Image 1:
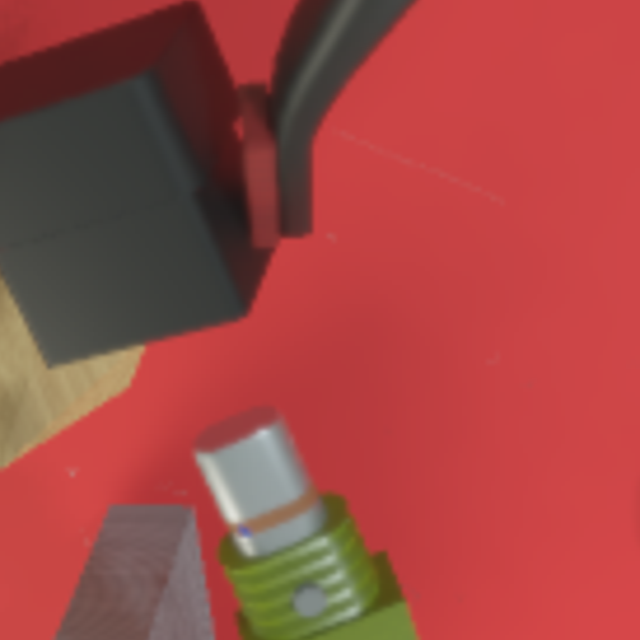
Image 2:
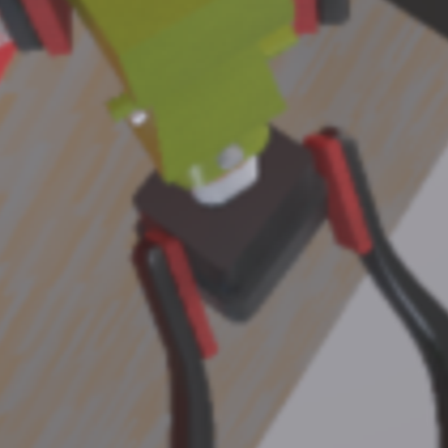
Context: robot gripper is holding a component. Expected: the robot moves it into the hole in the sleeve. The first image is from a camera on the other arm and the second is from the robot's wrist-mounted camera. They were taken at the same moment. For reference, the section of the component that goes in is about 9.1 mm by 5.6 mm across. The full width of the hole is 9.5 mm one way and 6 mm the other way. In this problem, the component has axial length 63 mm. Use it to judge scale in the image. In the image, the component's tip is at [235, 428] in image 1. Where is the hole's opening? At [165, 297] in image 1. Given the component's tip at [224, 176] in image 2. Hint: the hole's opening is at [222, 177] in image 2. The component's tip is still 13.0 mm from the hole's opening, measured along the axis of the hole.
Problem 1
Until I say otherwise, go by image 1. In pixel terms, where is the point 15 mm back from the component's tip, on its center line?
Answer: [294, 555]

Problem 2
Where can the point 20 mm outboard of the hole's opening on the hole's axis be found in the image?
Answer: [245, 470]

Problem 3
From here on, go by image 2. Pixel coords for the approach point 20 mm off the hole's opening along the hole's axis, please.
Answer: [207, 124]

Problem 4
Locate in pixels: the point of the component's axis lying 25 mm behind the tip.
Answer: [203, 103]

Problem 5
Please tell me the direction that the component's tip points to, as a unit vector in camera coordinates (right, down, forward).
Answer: [0.10, 0.49, 0.87]

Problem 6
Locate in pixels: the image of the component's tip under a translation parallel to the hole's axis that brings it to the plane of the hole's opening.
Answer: [232, 208]

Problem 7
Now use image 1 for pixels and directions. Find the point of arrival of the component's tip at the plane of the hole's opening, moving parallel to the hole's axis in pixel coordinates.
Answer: [181, 311]

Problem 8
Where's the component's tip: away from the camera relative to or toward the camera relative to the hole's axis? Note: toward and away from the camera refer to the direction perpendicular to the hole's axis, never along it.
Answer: Toward

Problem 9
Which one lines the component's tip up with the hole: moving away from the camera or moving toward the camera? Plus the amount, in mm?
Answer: Away, 4.6 mm

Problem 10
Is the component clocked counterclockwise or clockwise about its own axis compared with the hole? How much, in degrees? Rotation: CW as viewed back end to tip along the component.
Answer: Clockwise, 20°

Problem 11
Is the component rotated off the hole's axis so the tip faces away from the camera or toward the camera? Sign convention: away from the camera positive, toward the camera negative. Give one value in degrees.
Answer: 0
